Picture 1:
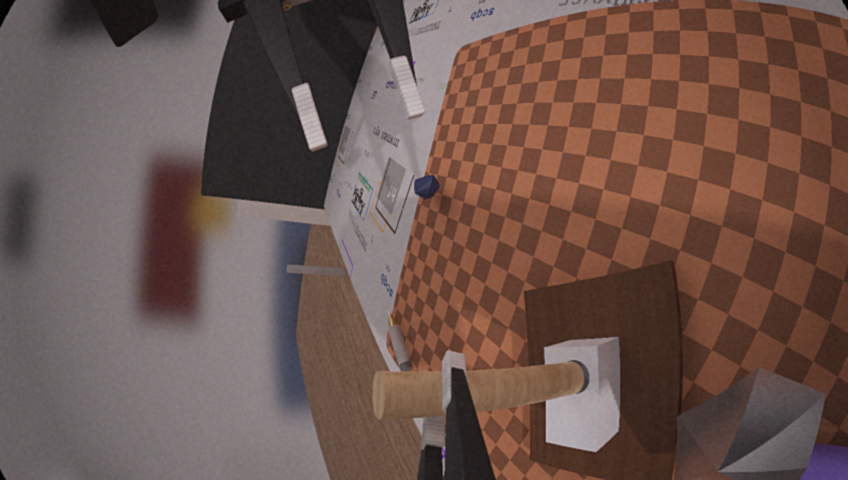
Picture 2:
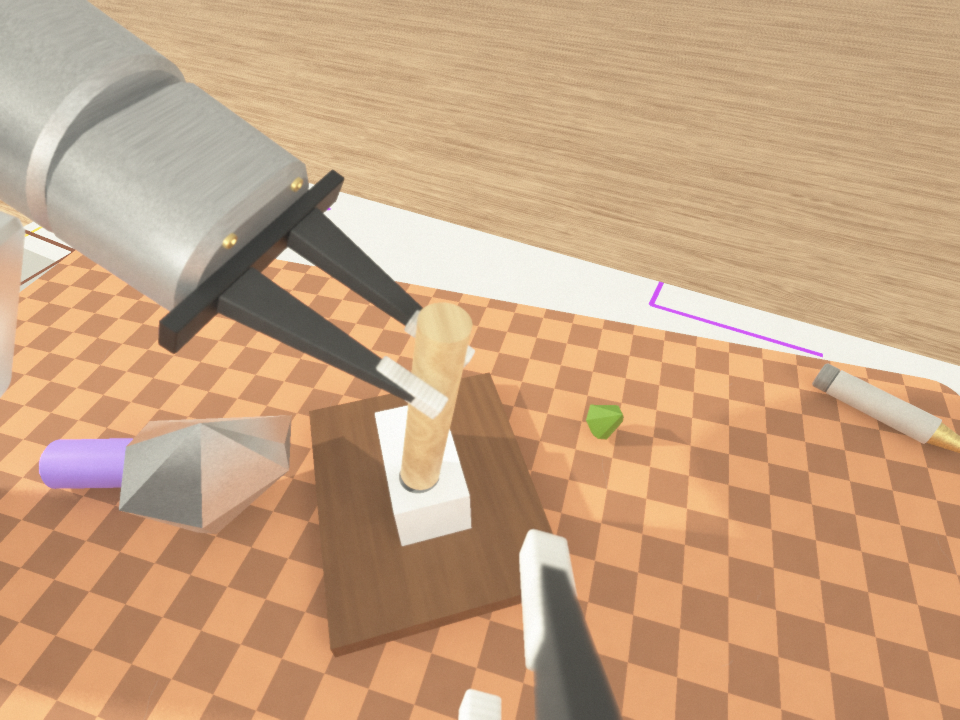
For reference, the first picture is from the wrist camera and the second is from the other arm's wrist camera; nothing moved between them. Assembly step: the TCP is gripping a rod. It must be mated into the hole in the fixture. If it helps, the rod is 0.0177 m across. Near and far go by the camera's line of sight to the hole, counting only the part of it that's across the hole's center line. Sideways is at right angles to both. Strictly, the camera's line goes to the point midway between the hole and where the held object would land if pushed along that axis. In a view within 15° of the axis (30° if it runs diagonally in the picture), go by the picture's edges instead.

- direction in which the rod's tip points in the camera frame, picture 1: [0.92, 0.15, 0.37]
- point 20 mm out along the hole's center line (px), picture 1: (553, 386)
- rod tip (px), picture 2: (420, 471)
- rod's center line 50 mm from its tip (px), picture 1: (493, 389)
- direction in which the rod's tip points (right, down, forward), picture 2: [-0.16, 0.63, 0.76]
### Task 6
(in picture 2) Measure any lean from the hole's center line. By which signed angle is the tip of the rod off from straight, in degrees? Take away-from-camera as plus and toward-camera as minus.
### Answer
+6°
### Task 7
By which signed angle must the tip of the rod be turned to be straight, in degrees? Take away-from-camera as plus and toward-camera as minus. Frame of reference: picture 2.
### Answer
-6°
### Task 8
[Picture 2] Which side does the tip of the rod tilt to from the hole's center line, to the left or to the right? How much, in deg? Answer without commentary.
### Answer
left, 9°
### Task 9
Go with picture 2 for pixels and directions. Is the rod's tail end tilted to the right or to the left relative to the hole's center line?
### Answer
right
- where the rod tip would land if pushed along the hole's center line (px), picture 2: (420, 475)
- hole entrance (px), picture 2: (419, 475)
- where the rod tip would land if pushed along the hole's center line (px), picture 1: (573, 376)
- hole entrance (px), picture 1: (574, 377)
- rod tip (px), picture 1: (570, 378)
